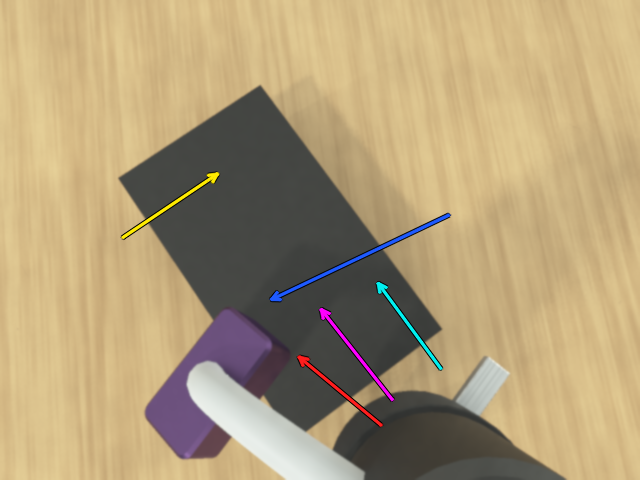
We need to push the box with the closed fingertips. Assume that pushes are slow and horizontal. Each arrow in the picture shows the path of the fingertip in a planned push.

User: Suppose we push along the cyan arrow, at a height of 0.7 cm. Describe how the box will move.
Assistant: It slides, and turns counterclockwise by about 15° (seen from above).

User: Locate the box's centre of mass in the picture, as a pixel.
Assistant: [280, 258]
